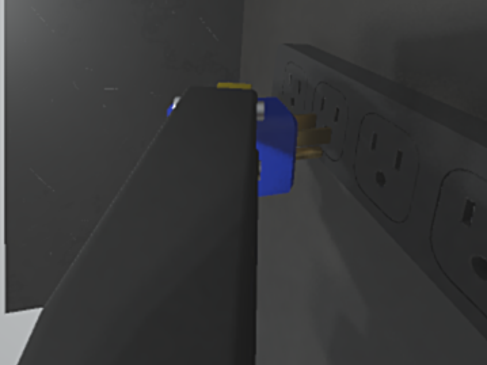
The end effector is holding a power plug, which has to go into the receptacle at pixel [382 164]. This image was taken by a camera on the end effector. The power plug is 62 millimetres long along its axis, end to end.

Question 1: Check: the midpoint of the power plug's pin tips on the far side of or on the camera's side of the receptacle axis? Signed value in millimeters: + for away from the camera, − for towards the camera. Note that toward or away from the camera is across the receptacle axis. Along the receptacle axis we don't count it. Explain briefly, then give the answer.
Tip at (321, 138), receptacle at (382, 164)
Gap along the axis ≈ 12.3 mm
Pushed straight in, it lands at (347, 137)
Its miss has a component of 29.5 px away from the camera
Scale that way ≈ 1.57 px/mm
Offset = 29.5 / 1.57 = 18.8 mm
Answer: 18.8
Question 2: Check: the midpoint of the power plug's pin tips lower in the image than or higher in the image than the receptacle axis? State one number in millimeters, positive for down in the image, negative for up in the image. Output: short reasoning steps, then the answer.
Tip at (321, 138), receptacle at (382, 164)
Gap along the axis ≈ 12.3 mm
Pushed straight in, it lands at (347, 137)
Its miss has a component of 28.8 px up in the image
Scale that way ≈ 2.71 px/mm
Offset = 28.8 / 2.71 = 10.6 mm
Answer: -10.6
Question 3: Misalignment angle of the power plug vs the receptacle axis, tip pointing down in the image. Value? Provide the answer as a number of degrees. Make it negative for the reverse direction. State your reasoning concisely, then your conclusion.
Tip at (321, 138)
20 mm back along its center line: (276, 143)
If it were straight, that would be at (277, 140)
The difference has a component of 2.2 px down in the image
At about 2.62 px/mm, that's 2.2 / 2.62 = 0.8 mm
Its back end leans asin(0.8 / 20) = 2° that way, so its tip points up in the image
Answer: -2
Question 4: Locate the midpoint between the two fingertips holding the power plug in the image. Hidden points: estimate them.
(233, 139)
